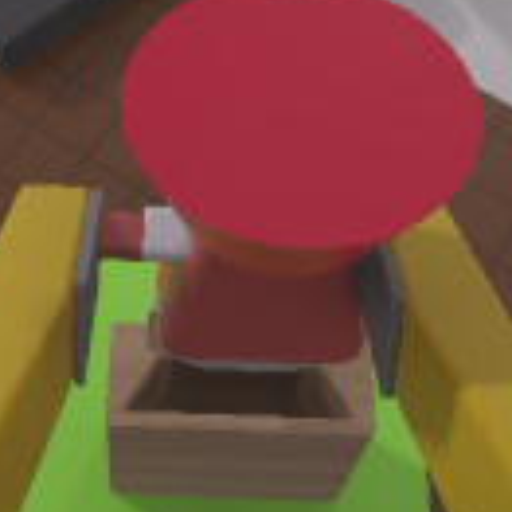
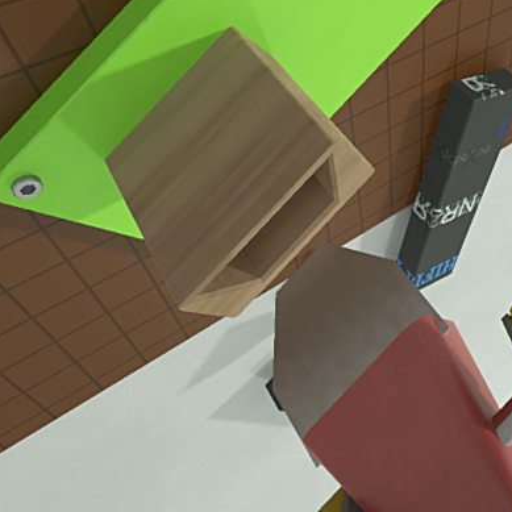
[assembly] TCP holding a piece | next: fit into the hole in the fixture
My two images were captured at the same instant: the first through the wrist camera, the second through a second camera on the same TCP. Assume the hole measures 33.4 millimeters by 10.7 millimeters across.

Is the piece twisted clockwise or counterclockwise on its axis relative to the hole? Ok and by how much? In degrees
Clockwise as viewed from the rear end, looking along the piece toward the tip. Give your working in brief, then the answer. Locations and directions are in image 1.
Across its tip, its midline runs from [205, 357] to [286, 360]
Matched to the hole, that would run from [205, 357] to [286, 360]
So it's rolled about 0°
So: 0°
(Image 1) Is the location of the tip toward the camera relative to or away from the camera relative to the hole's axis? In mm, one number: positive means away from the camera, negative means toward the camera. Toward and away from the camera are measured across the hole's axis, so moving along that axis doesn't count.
-0.1
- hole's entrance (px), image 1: [241, 377]
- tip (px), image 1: [245, 359]
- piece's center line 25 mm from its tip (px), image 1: [260, 292]
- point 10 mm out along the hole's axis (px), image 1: [246, 354]
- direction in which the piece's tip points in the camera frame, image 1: [-0.05, 0.57, 0.82]
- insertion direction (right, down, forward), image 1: [-0.05, 0.57, 0.82]
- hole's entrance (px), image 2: [282, 235]
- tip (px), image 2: [305, 268]
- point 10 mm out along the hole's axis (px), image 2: [310, 275]
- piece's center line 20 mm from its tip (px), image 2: [369, 361]
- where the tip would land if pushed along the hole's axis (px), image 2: [282, 235]
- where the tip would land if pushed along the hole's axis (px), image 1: [241, 377]
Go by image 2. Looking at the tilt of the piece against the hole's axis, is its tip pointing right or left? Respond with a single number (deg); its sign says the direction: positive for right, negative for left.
0
